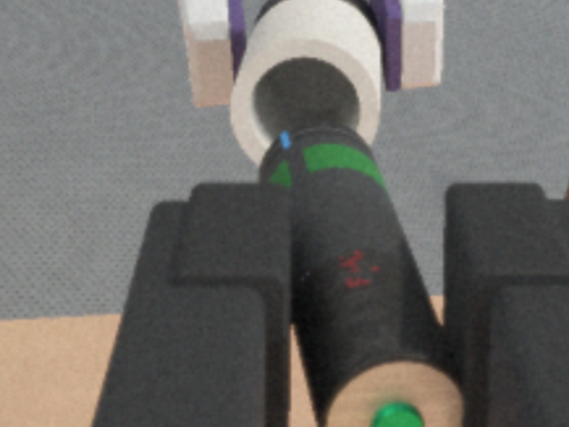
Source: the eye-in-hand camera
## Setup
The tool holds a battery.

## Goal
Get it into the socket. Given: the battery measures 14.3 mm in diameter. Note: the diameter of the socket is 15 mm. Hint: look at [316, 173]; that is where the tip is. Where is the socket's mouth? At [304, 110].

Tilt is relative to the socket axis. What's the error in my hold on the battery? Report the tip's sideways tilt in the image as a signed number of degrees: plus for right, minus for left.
-11.9°
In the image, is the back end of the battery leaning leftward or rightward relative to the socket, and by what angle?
Rightward, 11.9°
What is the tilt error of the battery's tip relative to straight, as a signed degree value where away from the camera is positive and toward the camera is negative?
-6.4°
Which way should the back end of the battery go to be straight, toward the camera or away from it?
Toward the camera, by 6.4°.
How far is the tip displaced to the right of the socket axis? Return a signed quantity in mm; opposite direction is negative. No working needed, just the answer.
2.7
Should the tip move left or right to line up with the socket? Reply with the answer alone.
left
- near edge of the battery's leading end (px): [326, 119]
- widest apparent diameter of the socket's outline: 112 px
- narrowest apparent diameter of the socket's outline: 106 px
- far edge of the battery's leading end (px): [307, 226]
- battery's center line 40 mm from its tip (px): [376, 361]
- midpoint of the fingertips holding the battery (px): [366, 280]
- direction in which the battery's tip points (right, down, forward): [-0.16, -0.34, 0.93]
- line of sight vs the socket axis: 17.4 degrees
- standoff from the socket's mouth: 23.7 mm
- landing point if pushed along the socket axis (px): [324, 114]
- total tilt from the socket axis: 13.5 degrees
